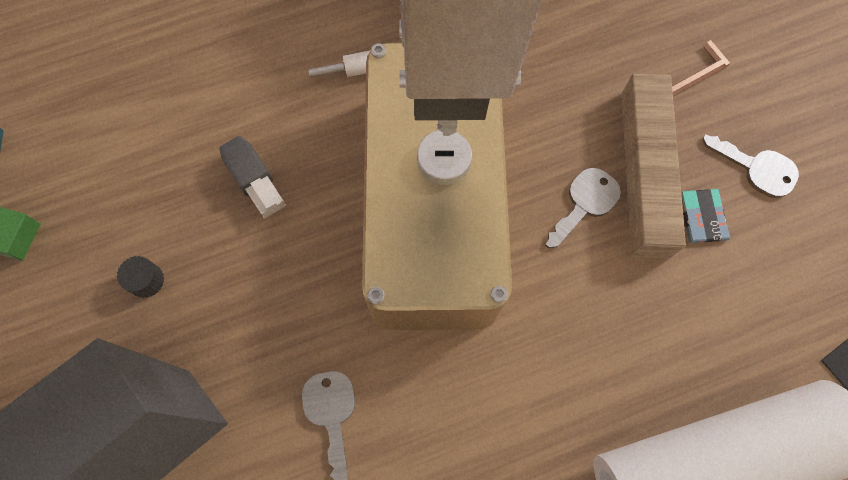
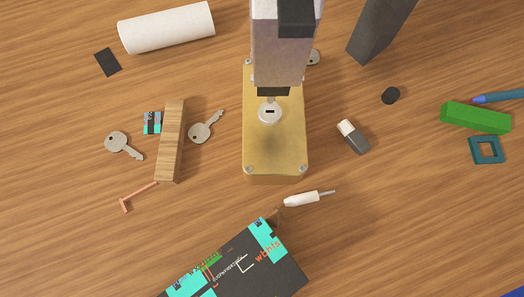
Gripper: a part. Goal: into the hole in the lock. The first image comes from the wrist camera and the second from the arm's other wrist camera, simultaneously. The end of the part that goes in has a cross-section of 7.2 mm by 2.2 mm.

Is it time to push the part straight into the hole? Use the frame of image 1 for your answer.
Yes. It's lined up and straight, so push it straight in.
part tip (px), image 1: [446, 133]
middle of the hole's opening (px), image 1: [444, 153]
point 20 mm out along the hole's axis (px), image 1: [446, 130]
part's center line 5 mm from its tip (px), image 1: [446, 127]
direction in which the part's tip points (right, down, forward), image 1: [-0.01, 0.31, 0.95]
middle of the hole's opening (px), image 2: [270, 111]
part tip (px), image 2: [270, 102]
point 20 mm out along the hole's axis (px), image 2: [270, 101]
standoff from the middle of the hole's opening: 17 mm
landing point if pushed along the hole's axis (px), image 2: [270, 111]
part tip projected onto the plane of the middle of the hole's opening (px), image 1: [444, 153]
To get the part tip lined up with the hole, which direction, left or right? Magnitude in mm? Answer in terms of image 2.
0 mm
